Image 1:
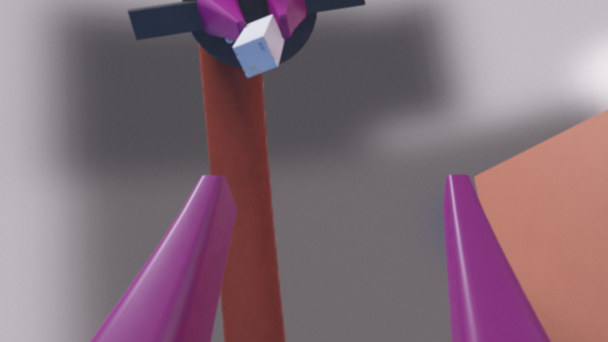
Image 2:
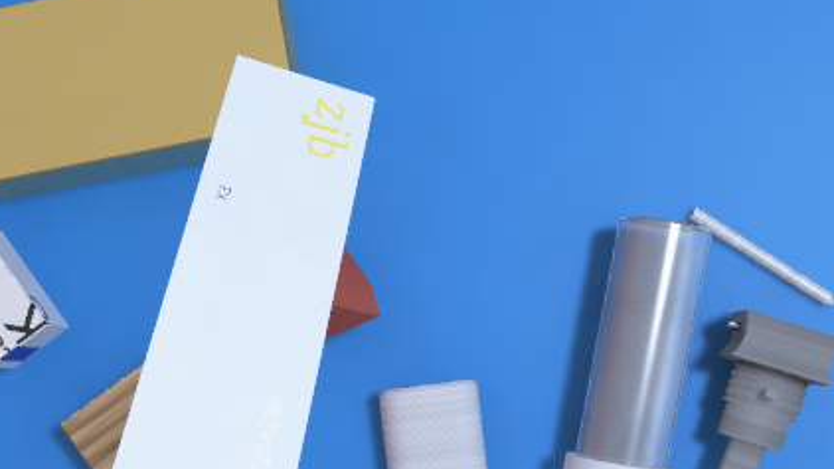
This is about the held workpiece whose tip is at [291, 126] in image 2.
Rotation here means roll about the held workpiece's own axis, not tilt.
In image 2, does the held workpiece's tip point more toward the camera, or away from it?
Away
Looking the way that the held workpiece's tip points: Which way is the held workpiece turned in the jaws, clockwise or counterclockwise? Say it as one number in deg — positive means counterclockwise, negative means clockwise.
-14
